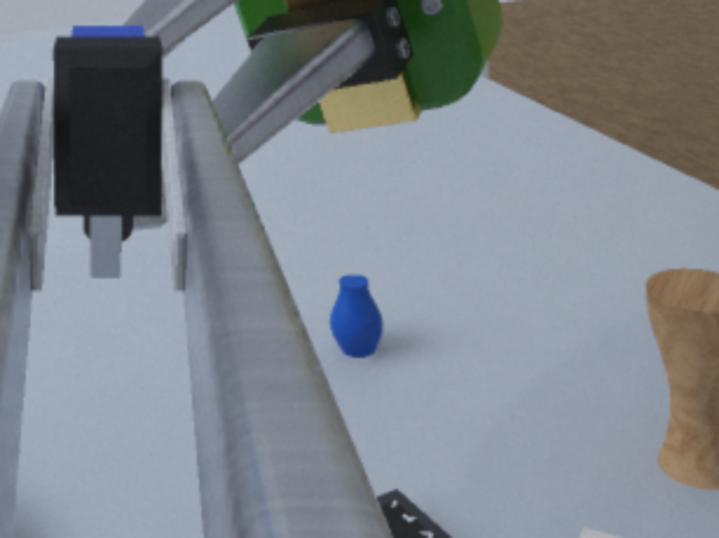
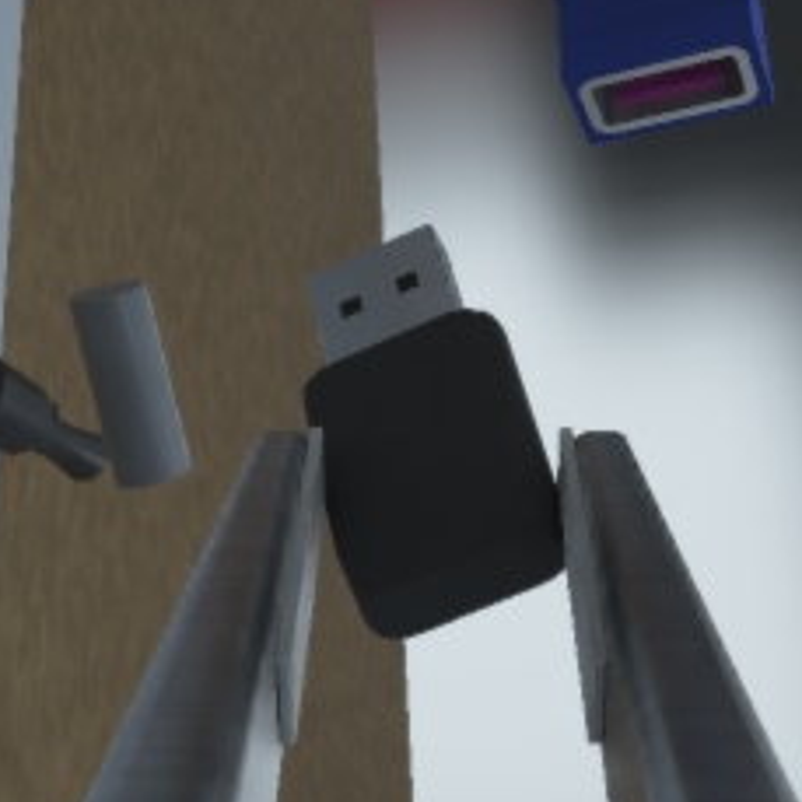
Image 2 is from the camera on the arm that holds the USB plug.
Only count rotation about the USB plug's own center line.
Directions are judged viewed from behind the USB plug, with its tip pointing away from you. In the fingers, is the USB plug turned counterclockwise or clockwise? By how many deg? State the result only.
21.6 degrees counterclockwise
